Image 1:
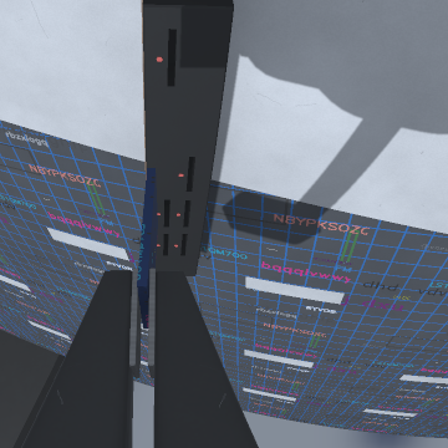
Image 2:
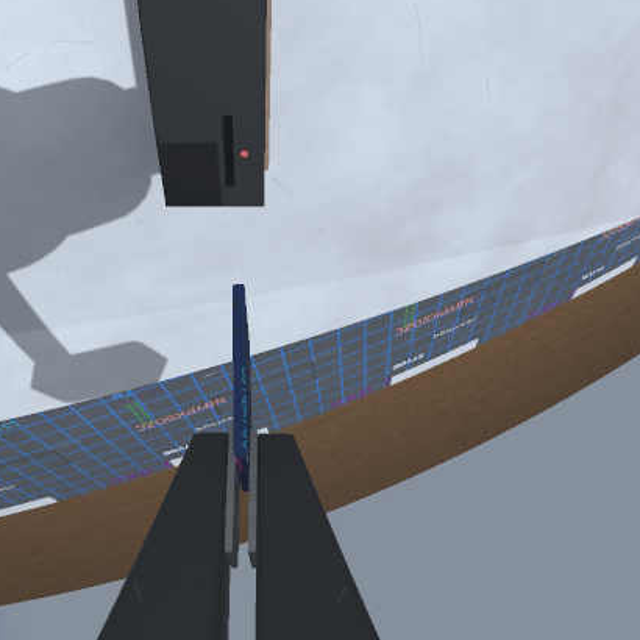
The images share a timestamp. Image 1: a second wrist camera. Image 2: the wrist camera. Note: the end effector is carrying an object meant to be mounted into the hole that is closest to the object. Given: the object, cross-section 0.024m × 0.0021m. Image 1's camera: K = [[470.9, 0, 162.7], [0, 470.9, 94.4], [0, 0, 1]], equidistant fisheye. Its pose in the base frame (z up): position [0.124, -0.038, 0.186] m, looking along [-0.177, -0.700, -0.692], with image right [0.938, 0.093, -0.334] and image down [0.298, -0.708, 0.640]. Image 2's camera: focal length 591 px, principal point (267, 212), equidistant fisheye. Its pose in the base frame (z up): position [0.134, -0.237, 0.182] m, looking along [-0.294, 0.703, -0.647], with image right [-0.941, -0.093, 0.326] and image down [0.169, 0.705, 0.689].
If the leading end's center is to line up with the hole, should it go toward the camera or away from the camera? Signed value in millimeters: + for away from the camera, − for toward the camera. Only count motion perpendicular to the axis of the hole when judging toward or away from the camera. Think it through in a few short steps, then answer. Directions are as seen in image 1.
Image 1: leading end at (152, 197), hole at (171, 59)
Image 2: leading end at (241, 317), hole at (228, 153)
Let g be the gap along the axis, d the offset away from image 1's camera, and s the offset to the right in image 1
s ≈ -4.6 mm
In image 1 it looks 35.9 mm out along the axis: 0.62 g + 0.78 d + 0.02 s = 35.9
In image 2 it looks 31.7 mm out along the axis: 0.65 g - 0.75 d + 0.05 s = 31.7
Solving: g = 53.4 mm, d = 3.7 mm
Final answer: -3.7
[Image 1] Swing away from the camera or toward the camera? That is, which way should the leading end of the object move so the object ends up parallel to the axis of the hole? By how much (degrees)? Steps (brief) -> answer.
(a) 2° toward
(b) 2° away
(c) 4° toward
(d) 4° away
If it were straight, the object would be seen about 56° from end-on
It's seen about 52° from end-on
Its tail end leans 56 - 52 = 4° toward the camera, so its leading end points away from the camera
Final answer: c
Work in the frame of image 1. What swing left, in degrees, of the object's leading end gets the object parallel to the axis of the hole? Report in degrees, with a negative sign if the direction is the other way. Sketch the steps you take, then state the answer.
Leading end at (152, 197)
30 mm back along its center line: (145, 301)
If it were straight, that would be at (148, 304)
The difference has a component of 3.4 px left
At about 4.47 px/mm, that's 3.4 / 4.47 = 0.8 mm
Its tail end leans asin(0.8 / 30) = 2° that way, so its leading end points right
Final answer: +2
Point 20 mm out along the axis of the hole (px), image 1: (171, 100)
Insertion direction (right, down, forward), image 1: [0.02, -0.68, 0.73]
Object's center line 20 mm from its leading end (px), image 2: (243, 412)
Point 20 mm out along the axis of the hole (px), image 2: (225, 208)
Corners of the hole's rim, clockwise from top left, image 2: (221, 115), (232, 115), (234, 186), (225, 186)
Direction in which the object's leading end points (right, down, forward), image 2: [-0.03, -0.76, 0.65]
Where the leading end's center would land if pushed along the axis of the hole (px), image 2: (245, 142)
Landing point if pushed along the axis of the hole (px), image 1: (158, 67)
